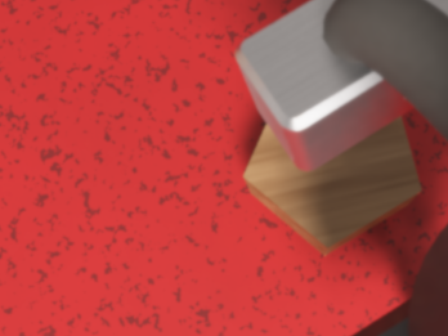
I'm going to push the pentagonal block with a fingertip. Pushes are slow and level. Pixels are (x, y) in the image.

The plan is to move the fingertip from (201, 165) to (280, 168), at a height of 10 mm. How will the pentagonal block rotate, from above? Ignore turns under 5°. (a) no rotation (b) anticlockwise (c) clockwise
a

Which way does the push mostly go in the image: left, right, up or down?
right
